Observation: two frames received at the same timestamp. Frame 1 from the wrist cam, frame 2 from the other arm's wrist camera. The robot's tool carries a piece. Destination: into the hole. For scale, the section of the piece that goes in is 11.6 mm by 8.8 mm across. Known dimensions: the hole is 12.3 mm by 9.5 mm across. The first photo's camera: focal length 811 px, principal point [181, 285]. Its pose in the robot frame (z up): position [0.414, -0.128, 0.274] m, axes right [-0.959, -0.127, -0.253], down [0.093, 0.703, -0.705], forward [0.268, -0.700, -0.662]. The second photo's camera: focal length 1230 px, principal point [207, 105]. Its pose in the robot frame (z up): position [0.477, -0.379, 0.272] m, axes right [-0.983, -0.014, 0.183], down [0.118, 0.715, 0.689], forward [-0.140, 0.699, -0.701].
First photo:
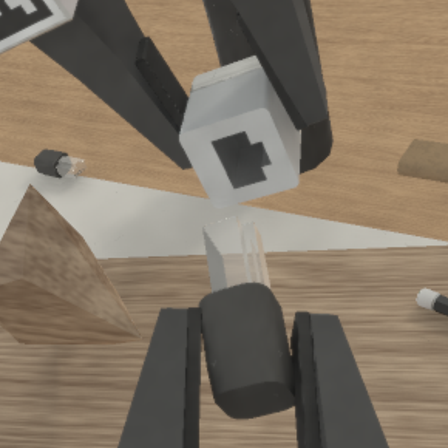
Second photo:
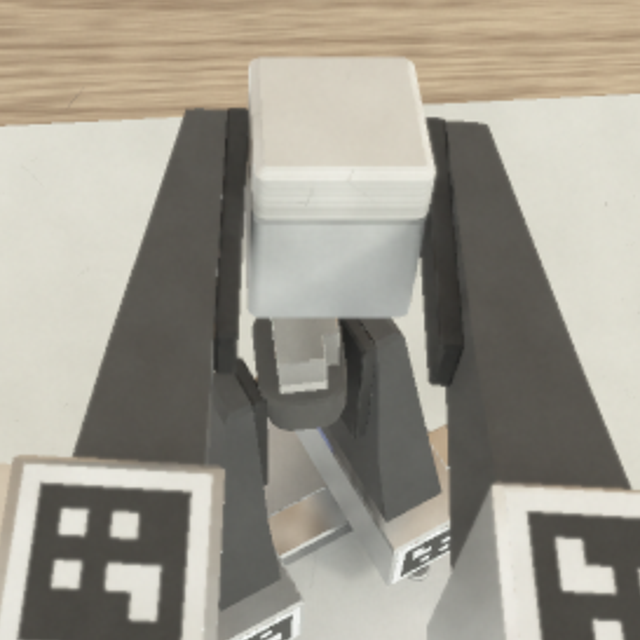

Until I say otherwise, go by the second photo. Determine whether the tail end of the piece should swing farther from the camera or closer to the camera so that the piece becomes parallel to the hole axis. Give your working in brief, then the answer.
Tip at [296, 321]
30 mm back along its center line: [301, 378]
If it were straight, that would be at [285, 443]
The difference has a component of 58.8 px farther from the camera
At about 5.56 px/mm, that's 58.8 / 5.56 = 10.6 mm
Its tail end leans asin(10.6 / 30) = 21° that way, so its tip points closer to the camera
Answer: Closer

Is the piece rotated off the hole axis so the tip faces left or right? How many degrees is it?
Left, 3°

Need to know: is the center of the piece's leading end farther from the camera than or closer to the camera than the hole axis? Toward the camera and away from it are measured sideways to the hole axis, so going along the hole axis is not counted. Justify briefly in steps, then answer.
The second photo: tip at [296, 321], hole at [323, 252]
The first photo: tip at [229, 236], hole at [239, 160]
Let g be the gap along the axis, d the offset away from the second photo's camera, and s the offset to the right in the second photo
s ≈ -2.5 mm
In the second photo it looks 9.5 mm out along the axis: 0.65 g - 0.76 d - 0.01 s = 9.5
In the first photo it looks 14.1 mm out along the axis: 0.57 g + 0.65 d - 0.5 s = 14.1
Solving: g = 18.6 mm, d = 3.4 mm
Answer: Farther
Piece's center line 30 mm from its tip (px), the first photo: [253, 382]
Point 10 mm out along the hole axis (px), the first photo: [235, 190]
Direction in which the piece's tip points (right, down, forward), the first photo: [-0.10, -0.85, 0.51]
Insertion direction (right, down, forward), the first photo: [0.13, -0.68, 0.72]
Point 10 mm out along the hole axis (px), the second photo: [317, 304]
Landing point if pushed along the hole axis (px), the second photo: [304, 229]
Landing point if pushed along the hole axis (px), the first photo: [237, 178]
